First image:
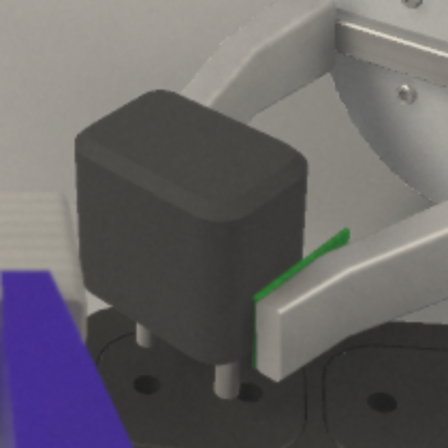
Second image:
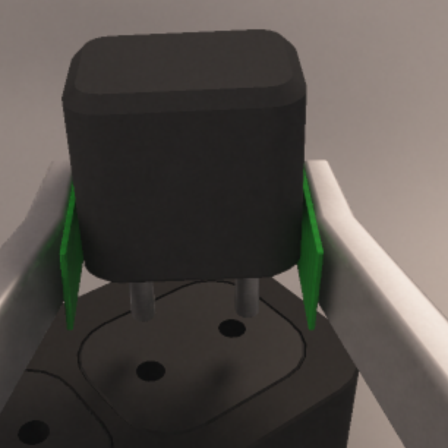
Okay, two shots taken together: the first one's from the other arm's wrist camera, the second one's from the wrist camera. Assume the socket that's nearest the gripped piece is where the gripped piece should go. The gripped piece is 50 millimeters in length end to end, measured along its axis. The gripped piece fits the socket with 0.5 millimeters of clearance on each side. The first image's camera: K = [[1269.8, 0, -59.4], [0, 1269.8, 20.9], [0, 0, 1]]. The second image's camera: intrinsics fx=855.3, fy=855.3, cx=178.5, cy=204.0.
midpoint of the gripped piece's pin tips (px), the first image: (186, 366)
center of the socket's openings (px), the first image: (197, 388)
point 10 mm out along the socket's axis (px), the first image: (196, 347)
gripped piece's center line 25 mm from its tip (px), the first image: (187, 260)
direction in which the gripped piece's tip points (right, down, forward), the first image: [0.09, 0.88, 0.47]
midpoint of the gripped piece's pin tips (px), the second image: (195, 313)
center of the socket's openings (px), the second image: (192, 349)
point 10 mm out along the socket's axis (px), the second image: (193, 307)
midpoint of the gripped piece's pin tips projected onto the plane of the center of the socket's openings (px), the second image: (195, 340)
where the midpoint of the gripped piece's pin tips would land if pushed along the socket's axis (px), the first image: (187, 393)
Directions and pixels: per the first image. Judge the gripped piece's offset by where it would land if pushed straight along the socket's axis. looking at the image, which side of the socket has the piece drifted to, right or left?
left
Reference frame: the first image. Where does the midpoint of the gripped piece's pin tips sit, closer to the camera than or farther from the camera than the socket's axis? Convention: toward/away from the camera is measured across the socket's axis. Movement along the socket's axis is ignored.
closer
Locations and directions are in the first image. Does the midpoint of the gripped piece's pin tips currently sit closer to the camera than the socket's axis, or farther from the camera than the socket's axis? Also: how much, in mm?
1.4 mm closer
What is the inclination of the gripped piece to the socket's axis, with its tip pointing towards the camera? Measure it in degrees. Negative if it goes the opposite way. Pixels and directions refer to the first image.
-2
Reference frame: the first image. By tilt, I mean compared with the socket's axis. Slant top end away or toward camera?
away
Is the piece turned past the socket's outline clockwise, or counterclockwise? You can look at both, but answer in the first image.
clockwise
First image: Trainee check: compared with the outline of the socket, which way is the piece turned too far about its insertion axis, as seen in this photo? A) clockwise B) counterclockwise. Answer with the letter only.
A
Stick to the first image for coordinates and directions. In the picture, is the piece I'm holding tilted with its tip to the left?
Yes
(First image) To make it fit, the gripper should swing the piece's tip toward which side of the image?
Right
